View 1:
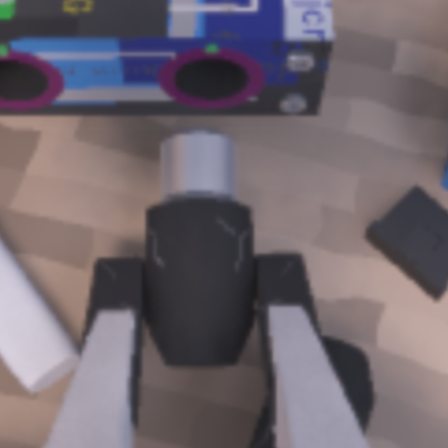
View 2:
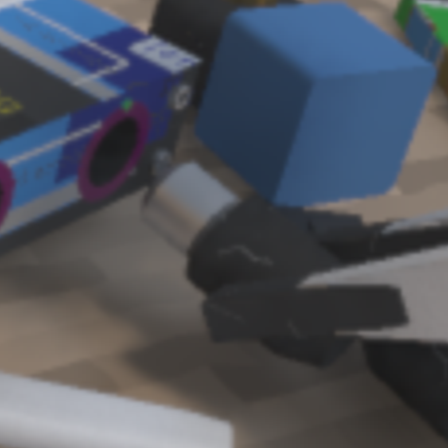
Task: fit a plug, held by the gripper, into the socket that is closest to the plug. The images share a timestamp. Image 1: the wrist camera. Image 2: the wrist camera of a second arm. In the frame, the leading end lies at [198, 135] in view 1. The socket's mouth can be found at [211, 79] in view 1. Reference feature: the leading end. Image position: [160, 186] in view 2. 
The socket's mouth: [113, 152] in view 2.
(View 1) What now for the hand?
Swing the plug's rear end 12° nearer to the camera, pivoting on its leading end. Move the plug 2.2 mm to the right. Then guide it straight in.
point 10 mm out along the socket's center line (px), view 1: [211, 126]
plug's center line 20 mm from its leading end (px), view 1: [199, 246]
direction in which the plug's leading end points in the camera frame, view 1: [-0.01, -0.97, 0.24]
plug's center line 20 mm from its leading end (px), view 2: [250, 260]
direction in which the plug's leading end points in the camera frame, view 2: [-0.64, -0.62, 0.45]
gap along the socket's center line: 12.0 mm
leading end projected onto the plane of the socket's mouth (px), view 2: [106, 154]
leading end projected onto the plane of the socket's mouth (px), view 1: [199, 78]
